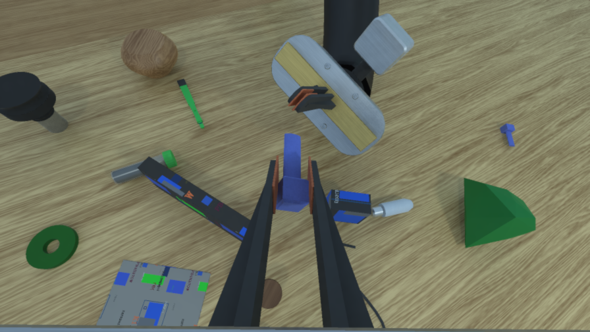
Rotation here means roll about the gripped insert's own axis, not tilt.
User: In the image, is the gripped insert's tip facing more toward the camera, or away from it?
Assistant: away
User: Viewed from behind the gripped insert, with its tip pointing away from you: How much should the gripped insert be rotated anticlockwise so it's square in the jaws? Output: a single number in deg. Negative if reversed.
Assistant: +19.5
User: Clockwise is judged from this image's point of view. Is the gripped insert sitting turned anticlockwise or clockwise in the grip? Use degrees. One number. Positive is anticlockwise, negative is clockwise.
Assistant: -19.5
